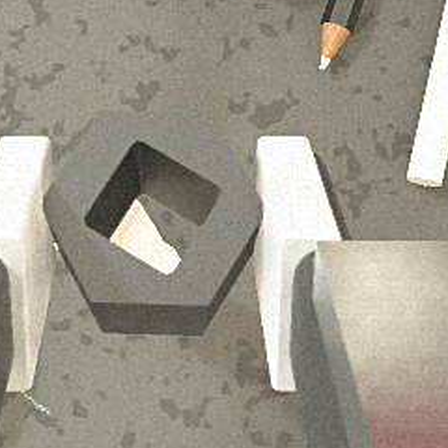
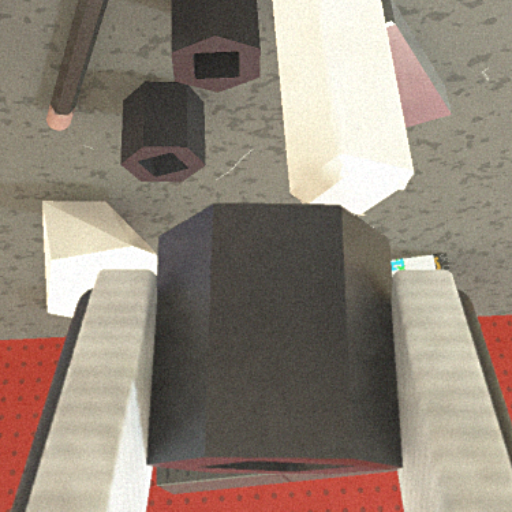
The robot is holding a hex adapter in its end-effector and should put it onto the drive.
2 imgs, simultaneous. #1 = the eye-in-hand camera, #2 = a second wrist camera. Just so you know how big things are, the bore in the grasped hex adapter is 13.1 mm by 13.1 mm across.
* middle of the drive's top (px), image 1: (86, 216)
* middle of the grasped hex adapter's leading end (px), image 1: (155, 250)
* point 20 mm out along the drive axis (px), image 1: (65, 195)
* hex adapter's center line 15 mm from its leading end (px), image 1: (153, 226)
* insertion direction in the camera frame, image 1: [0.07, 0.14, 0.99]
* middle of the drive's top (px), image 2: (353, 196)
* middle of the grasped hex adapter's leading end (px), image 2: (274, 235)
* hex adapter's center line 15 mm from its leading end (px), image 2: (274, 364)
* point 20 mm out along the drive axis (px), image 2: (374, 347)
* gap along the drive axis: 8 mm
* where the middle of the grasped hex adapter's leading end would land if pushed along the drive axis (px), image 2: (269, 180)
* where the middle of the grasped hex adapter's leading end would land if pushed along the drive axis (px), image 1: (159, 256)
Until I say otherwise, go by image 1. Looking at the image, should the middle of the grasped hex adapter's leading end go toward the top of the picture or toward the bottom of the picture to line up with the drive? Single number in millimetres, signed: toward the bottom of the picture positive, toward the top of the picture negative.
-6
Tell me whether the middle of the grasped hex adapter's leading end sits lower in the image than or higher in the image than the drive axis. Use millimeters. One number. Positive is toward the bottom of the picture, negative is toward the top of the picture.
6
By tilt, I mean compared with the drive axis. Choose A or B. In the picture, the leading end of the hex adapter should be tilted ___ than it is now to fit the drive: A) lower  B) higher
B
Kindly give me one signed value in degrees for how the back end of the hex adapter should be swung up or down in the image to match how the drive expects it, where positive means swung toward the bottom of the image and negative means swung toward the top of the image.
+6°
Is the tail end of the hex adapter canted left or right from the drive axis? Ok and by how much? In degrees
4° right
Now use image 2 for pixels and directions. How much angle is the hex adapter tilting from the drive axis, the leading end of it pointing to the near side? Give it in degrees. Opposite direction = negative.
6
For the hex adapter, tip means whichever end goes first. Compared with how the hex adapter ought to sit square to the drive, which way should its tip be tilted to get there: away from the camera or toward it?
Away from the camera
